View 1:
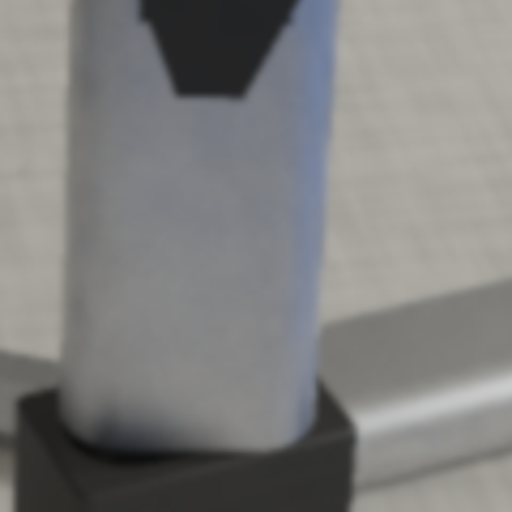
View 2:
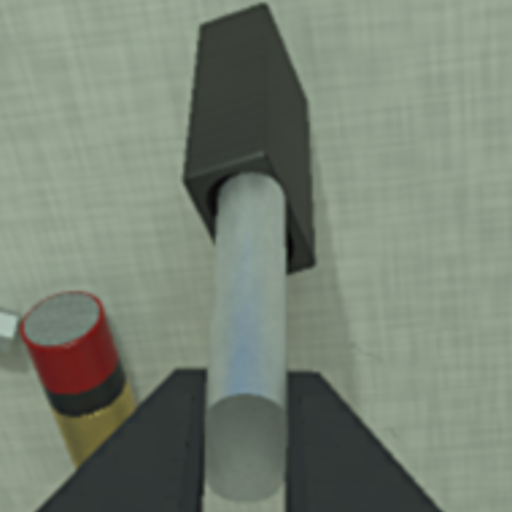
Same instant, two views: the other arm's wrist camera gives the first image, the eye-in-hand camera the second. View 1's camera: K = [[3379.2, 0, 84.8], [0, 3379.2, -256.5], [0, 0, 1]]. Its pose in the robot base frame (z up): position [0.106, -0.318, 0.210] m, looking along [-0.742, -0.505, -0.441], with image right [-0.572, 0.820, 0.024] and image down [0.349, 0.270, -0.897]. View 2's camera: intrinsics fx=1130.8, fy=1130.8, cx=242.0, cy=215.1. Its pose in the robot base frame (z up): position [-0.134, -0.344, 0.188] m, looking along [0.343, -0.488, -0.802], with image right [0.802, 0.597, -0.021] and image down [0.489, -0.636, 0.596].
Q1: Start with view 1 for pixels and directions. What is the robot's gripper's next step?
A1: Turn the held peg 22° counterclockwise, as seen from its back end. Then push it straight in.
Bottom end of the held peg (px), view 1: [186, 409]
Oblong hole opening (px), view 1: [186, 410]
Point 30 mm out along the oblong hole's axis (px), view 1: [201, 77]
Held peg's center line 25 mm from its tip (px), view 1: [199, 133]
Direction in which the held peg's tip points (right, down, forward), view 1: [-0.02, 0.90, 0.44]
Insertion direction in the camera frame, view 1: [-0.02, 0.90, 0.44]
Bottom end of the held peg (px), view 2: [250, 225]
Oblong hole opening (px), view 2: [250, 224]
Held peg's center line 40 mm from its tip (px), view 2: [246, 418]
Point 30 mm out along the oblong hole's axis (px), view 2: [247, 361]
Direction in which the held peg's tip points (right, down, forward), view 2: [0.02, -0.60, 0.80]
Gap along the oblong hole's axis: 0.1 mm
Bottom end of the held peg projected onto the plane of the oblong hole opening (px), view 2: [250, 224]
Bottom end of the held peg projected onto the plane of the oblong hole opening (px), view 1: [186, 410]
